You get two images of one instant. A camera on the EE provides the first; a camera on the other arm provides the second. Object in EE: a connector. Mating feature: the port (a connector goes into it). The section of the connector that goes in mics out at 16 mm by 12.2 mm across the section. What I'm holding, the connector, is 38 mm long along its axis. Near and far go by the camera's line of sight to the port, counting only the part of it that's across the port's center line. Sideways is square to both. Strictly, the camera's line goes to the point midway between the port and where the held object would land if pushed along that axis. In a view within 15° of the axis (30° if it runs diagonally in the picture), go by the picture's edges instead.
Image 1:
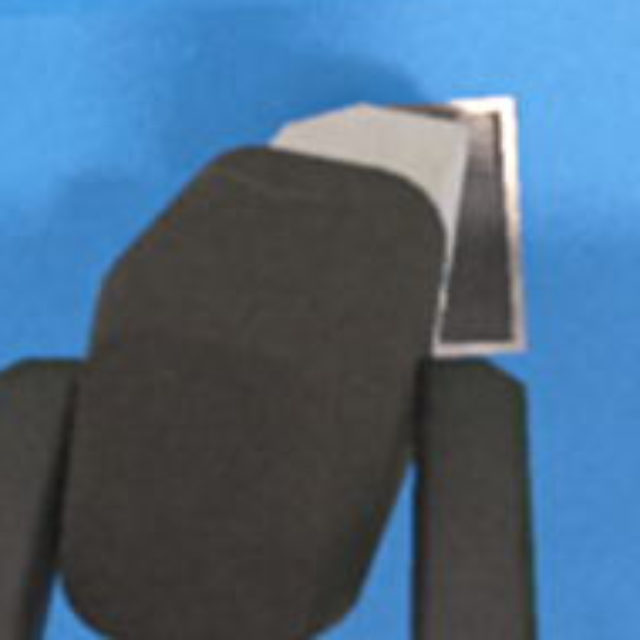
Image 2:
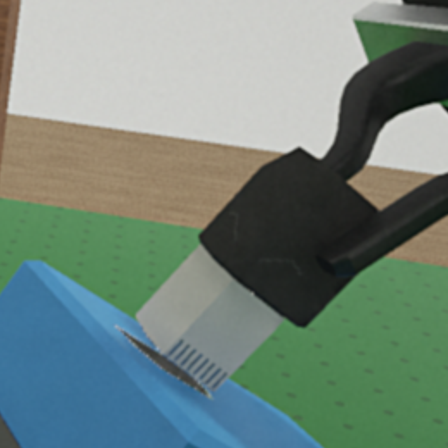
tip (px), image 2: [178, 357]
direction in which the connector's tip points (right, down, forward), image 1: [0.13, -0.18, 0.98]
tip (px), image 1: [364, 220]
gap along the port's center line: 3 mm
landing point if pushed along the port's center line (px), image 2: [169, 369]
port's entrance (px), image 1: [415, 231]
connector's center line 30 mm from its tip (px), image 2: [308, 220]
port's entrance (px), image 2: [167, 365]
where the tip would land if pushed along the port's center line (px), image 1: [368, 208]
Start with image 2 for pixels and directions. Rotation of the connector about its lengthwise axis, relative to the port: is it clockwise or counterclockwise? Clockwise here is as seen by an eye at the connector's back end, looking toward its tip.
clockwise
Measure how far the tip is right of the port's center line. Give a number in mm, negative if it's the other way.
1
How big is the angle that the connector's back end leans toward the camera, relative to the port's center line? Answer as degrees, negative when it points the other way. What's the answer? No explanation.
5
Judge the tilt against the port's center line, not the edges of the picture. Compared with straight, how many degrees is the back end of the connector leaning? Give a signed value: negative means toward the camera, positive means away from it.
-5°
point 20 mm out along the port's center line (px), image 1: [393, 345]
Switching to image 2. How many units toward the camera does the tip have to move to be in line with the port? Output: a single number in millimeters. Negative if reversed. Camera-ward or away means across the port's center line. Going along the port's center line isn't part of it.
-4
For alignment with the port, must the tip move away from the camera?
yes
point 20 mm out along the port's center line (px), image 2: [241, 270]
